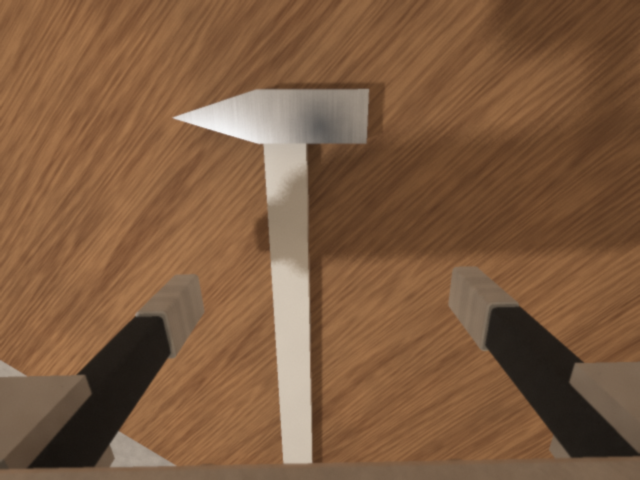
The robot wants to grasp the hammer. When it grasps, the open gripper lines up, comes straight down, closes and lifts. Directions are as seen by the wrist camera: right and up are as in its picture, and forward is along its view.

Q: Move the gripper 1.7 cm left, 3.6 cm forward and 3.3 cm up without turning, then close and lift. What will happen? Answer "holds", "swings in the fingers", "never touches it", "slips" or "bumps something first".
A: holds
